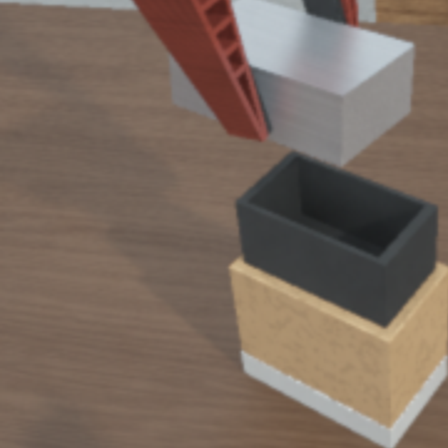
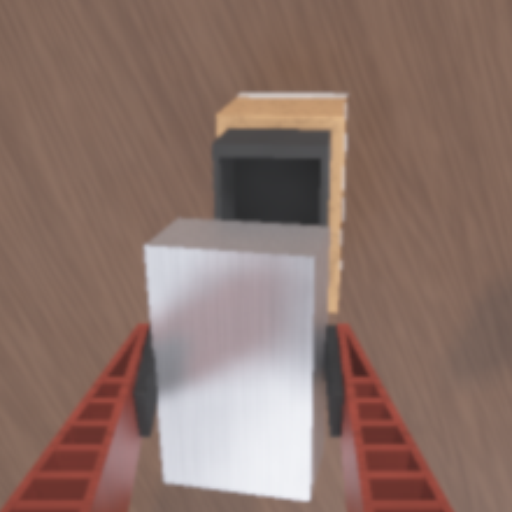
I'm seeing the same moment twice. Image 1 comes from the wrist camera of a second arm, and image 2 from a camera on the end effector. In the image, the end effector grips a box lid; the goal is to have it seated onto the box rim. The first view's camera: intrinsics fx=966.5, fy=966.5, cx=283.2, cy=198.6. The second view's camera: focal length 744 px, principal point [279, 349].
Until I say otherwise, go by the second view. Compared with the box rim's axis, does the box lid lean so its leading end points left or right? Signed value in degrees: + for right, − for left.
6
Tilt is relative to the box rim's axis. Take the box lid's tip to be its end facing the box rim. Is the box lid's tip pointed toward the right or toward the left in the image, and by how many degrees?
Toward the right, 6°
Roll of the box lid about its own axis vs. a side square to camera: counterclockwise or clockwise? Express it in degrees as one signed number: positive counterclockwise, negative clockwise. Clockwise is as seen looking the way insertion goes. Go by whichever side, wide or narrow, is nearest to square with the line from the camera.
27
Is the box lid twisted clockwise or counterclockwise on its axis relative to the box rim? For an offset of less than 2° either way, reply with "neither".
neither
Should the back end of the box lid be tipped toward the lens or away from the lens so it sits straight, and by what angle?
Toward the lens, 2°
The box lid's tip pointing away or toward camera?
toward
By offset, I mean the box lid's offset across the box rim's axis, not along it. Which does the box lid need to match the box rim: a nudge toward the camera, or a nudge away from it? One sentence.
It needs a nudge toward the camera.
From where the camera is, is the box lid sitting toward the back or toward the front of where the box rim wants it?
back
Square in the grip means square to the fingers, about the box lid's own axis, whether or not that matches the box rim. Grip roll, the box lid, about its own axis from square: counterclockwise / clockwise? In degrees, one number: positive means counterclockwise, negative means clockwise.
0
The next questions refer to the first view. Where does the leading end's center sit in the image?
[290, 108]
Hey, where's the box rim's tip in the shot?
[335, 203]
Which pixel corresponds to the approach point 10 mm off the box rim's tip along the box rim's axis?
[333, 176]
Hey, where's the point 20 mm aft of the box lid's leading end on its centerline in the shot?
[289, 42]
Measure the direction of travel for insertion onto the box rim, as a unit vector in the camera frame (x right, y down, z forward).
[0.08, 0.76, 0.64]
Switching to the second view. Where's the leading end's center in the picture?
[255, 340]
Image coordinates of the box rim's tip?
[270, 245]
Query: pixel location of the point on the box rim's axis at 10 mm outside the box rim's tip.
[266, 258]
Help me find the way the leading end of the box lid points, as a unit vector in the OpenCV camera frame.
[0.21, -0.43, 0.88]
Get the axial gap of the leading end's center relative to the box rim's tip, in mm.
27.6 mm
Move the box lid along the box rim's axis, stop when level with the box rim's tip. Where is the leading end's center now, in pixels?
[268, 296]
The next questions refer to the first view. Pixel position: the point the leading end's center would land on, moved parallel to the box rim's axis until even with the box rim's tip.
[296, 186]
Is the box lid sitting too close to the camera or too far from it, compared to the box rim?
Too far
